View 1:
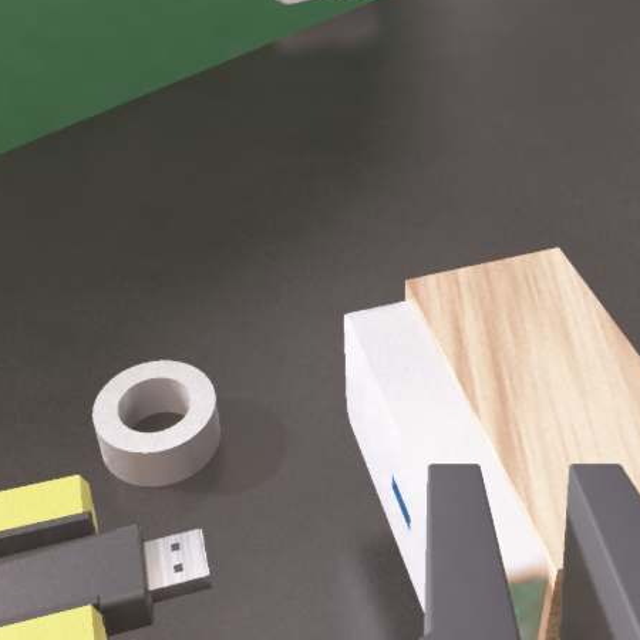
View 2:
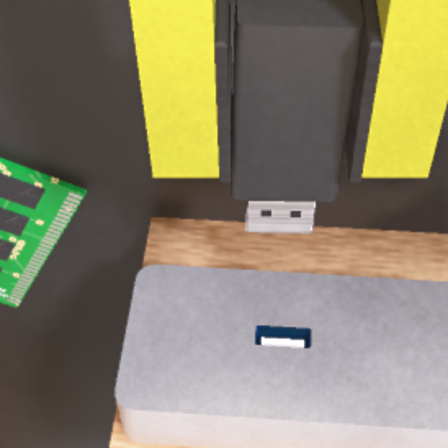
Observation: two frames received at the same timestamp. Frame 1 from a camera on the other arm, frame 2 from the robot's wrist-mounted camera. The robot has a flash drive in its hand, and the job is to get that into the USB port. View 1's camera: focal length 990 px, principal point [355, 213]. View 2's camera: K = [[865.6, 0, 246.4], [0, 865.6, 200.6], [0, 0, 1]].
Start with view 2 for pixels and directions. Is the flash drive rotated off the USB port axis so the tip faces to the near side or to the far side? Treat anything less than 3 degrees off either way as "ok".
ok
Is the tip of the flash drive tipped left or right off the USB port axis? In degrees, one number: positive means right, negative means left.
-2
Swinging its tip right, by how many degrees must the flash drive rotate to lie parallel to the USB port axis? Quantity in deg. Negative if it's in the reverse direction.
+2
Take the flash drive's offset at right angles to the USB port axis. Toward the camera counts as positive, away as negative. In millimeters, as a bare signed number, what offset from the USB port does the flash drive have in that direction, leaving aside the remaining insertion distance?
2.0
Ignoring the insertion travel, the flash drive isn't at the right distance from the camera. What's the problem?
It's too close to the camera.
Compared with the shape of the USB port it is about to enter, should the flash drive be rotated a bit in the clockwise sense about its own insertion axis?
Yes
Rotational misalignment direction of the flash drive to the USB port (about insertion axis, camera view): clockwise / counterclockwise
counterclockwise
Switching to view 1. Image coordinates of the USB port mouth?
[400, 501]
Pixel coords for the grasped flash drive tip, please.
[206, 557]
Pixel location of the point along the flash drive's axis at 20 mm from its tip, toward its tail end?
[107, 582]
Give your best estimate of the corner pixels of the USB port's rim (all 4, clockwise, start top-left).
[391, 471], [410, 518], [410, 533], [391, 486]
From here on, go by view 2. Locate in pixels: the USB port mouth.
[283, 336]
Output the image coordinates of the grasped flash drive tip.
[278, 224]
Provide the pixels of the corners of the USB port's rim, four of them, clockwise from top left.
[255, 324], [311, 328], [311, 348], [254, 344]
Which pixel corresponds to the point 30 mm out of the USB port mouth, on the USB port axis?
[288, 256]
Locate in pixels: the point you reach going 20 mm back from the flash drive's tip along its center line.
[285, 148]
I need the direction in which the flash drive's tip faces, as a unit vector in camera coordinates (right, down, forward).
[-0.03, 0.66, 0.75]
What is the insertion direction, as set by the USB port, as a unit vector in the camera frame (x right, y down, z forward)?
[0.00, 0.64, 0.77]
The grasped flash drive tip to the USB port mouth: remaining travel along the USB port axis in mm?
42.6 mm
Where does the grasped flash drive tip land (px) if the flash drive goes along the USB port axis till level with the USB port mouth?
[272, 343]
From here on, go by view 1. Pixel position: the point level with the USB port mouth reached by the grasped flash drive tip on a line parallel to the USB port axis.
[404, 504]
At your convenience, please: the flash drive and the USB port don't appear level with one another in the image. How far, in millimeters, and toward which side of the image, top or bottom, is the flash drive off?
Toward the bottom, 0.7 mm
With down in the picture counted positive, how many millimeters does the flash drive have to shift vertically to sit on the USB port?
-0.7 mm
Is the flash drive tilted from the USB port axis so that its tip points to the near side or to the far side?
Near side
